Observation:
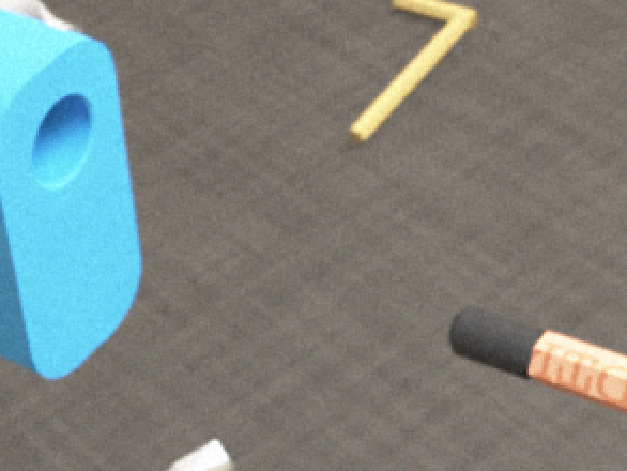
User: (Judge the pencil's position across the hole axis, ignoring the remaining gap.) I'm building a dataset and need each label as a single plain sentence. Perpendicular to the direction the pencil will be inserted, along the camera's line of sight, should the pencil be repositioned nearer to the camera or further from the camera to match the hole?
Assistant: It should be repositioned nearer to the camera.
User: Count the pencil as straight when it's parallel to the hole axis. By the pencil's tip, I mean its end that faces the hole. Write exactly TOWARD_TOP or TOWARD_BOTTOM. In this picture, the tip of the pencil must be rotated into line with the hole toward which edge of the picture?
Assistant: TOWARD_TOP
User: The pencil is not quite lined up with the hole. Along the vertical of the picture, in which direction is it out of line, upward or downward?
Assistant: Downward
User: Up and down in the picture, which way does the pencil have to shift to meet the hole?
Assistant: Up
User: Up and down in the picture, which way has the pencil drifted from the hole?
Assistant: Down
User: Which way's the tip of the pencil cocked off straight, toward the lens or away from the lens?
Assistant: Away
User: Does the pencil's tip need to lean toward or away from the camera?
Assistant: It needs to lean toward the camera.
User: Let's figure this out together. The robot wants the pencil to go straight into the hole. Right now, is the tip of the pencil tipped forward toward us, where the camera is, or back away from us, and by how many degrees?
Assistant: Back away from us, 4 degrees.
